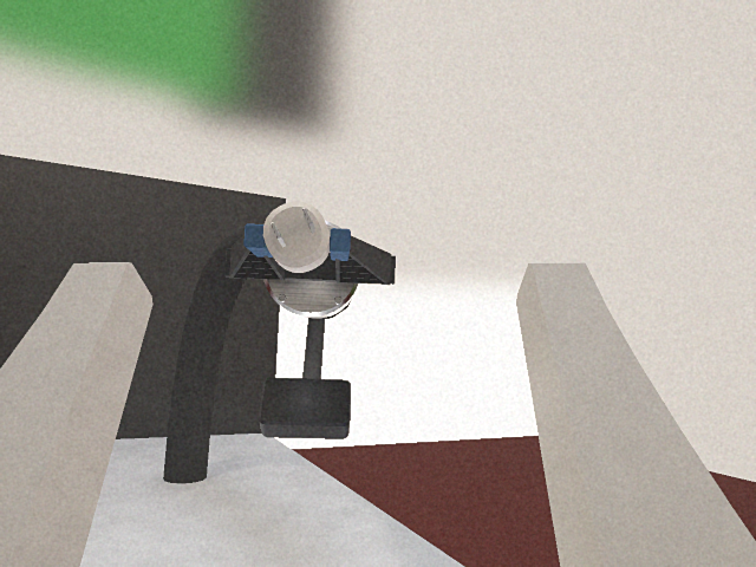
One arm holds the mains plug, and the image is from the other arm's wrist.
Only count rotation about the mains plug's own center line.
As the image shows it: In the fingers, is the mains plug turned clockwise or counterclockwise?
Counterclockwise

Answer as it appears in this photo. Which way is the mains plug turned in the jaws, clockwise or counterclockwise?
Counterclockwise

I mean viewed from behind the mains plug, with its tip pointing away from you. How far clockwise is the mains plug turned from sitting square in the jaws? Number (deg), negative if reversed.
+28

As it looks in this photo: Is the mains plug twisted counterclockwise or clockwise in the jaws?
Counterclockwise
